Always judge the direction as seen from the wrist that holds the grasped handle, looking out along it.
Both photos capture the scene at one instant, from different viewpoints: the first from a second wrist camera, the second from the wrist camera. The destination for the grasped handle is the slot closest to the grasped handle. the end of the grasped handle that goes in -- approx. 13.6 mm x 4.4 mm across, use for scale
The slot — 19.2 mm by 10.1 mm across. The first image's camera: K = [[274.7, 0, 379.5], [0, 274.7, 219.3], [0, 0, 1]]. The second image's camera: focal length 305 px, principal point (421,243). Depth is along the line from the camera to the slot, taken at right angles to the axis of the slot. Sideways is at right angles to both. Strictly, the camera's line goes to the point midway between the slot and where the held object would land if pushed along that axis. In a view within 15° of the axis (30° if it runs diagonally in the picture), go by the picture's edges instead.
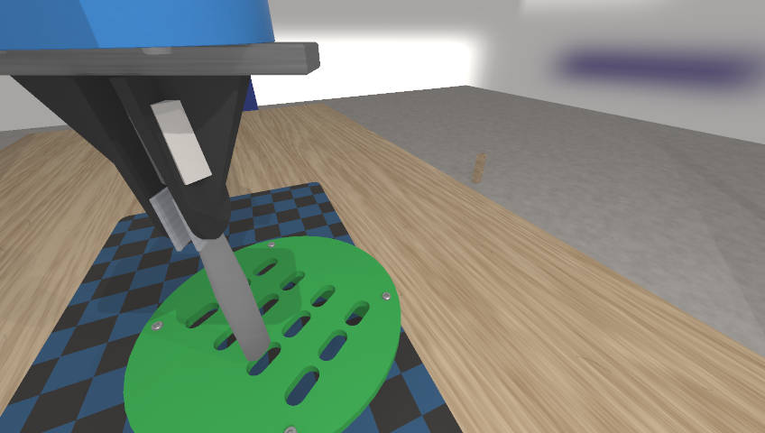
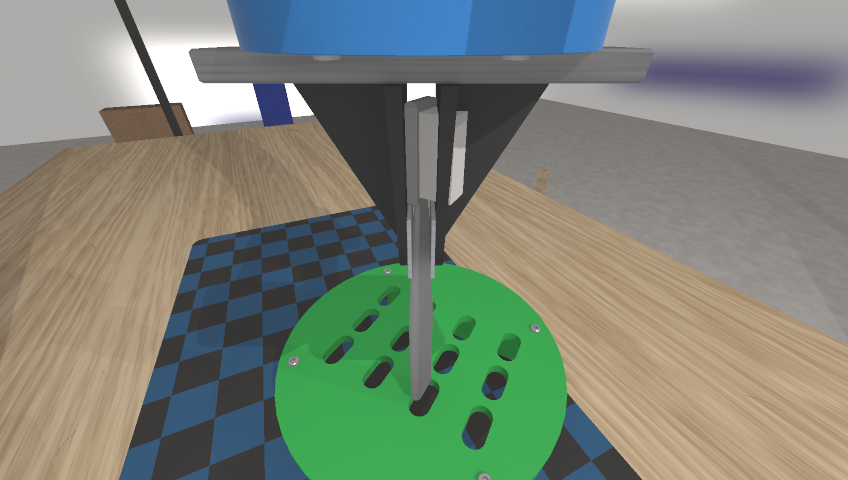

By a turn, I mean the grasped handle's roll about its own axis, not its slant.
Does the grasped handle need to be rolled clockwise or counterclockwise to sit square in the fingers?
counterclockwise
